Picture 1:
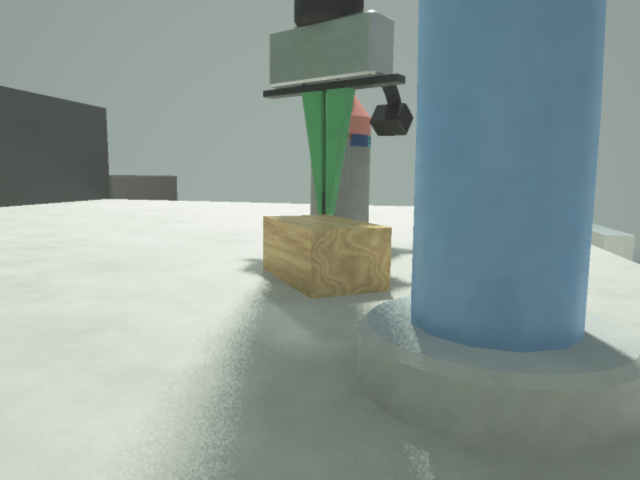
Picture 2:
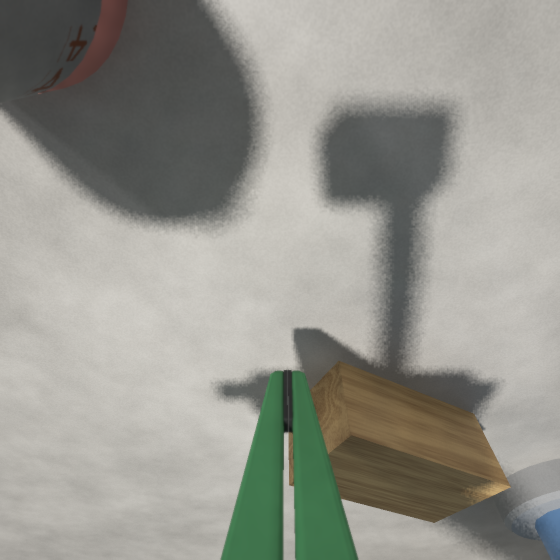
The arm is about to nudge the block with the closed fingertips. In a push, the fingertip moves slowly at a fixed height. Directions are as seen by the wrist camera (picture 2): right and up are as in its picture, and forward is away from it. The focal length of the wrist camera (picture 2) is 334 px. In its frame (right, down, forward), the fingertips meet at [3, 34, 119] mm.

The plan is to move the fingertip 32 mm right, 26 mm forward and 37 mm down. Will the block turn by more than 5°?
No

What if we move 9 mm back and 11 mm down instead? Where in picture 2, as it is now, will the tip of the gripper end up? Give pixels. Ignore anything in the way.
[289, 417]

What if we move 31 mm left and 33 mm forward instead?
[218, 355]
